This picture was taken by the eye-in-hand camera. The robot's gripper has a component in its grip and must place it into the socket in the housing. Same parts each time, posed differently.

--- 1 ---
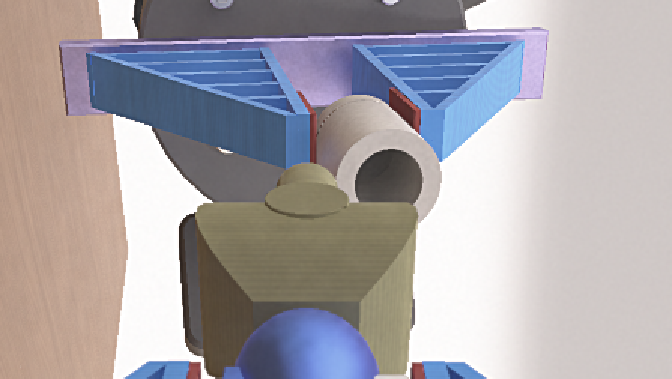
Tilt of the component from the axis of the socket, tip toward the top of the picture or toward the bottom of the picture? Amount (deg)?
Up, 5.2°
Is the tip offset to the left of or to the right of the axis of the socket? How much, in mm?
Left, 12 mm

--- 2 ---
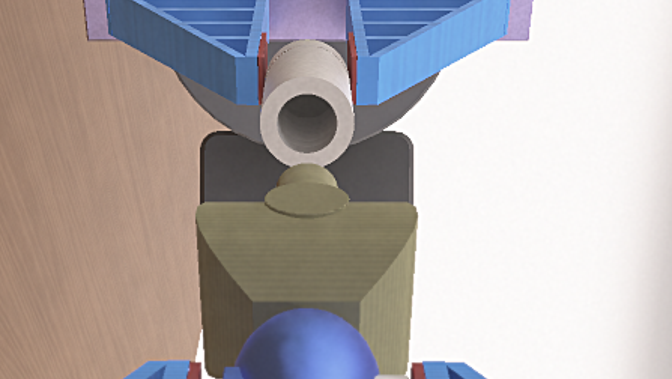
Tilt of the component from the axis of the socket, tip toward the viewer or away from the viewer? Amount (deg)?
0.0°
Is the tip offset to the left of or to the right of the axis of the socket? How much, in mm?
0 mm
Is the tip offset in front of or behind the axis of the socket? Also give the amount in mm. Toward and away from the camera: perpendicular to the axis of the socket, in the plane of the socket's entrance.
0 mm

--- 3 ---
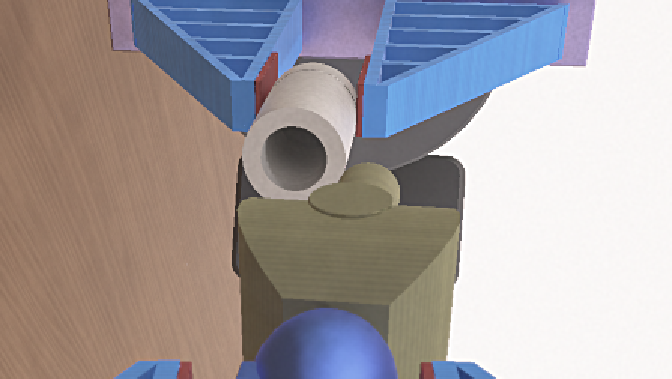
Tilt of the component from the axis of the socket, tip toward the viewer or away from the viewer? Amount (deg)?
Toward, 0.3°
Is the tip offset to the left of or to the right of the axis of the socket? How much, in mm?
Right, 11 mm
